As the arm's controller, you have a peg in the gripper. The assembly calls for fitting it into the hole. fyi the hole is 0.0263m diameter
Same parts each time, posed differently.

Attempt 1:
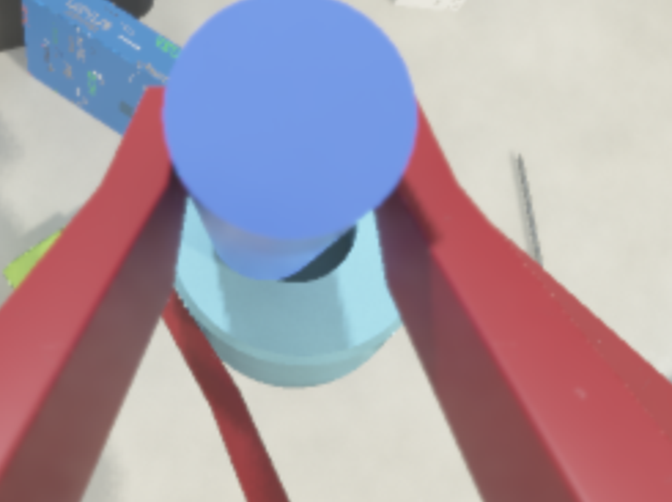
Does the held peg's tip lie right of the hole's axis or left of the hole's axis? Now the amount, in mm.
6.2 mm left

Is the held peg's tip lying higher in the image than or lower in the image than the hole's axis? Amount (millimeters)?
0.7 mm lower
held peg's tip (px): [266, 222]

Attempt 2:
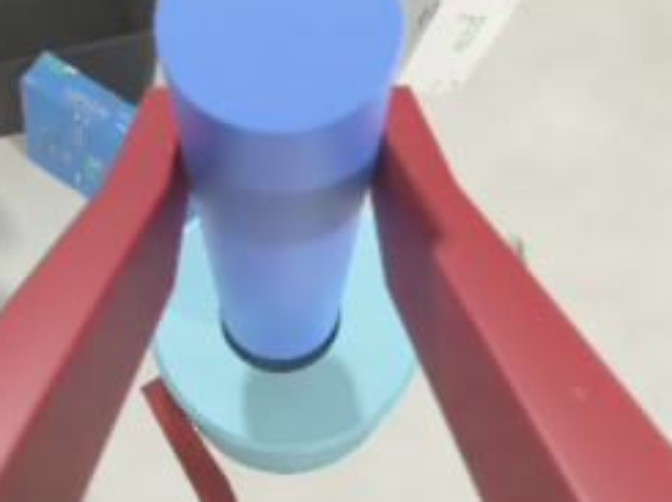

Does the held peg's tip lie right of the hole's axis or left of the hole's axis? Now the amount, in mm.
0.0 mm

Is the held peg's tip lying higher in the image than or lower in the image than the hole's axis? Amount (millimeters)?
0.0 mm
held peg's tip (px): [280, 301]

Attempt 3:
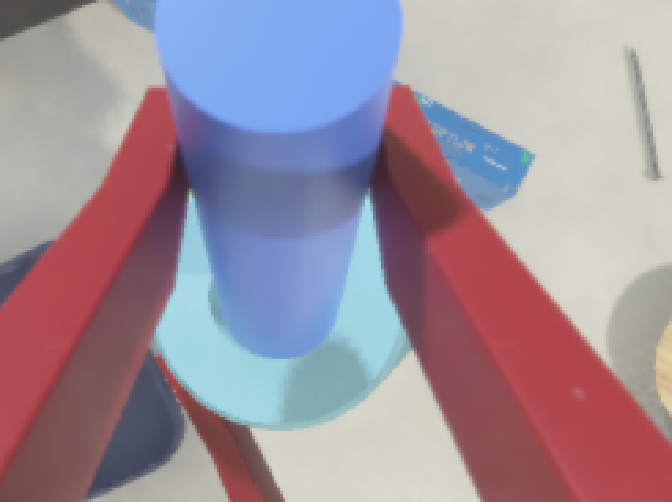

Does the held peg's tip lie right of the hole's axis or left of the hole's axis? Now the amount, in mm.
6.6 mm right

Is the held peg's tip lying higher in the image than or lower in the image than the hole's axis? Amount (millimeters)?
0.1 mm higher
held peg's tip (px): [280, 301]

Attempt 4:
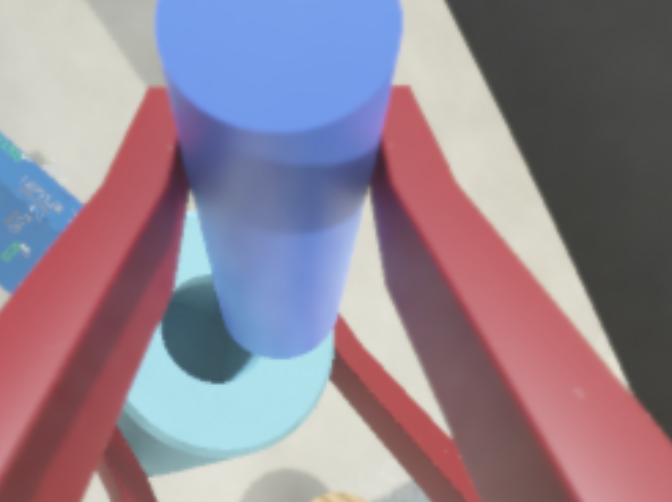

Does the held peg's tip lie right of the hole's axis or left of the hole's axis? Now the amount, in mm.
2.2 mm right

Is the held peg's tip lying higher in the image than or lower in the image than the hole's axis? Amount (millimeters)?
1.5 mm lower
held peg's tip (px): [280, 301]

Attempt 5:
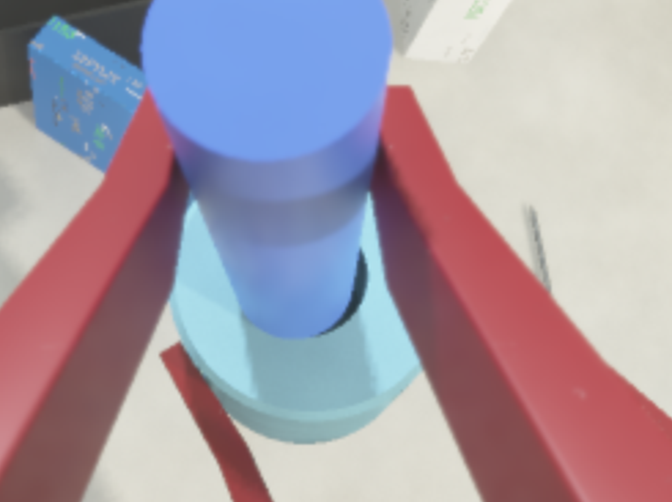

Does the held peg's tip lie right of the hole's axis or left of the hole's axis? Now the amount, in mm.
2.3 mm left

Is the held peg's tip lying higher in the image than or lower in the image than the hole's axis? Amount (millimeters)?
1.6 mm lower
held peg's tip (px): [293, 281]

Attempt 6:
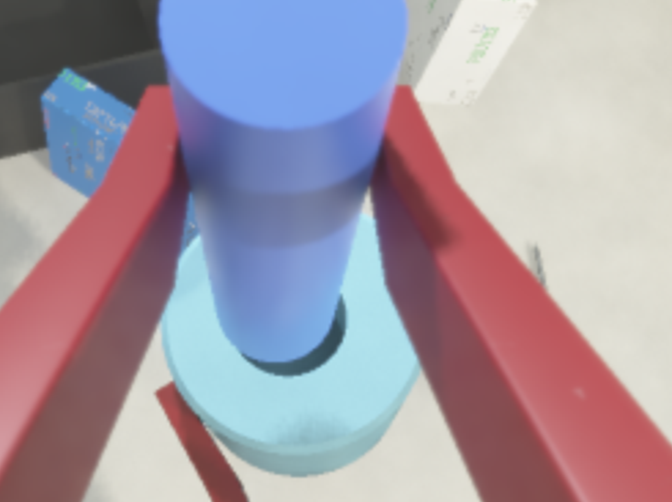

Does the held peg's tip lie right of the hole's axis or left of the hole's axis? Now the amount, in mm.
2.1 mm left

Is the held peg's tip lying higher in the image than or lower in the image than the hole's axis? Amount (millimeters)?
1.4 mm lower
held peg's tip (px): [275, 304]
